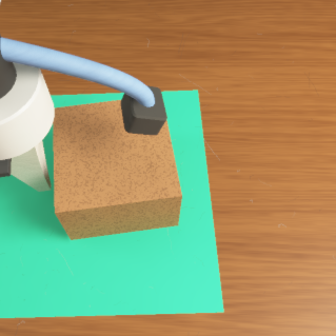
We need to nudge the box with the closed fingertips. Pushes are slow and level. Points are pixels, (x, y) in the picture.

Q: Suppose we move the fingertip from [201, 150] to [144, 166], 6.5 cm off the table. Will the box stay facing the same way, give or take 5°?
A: No.
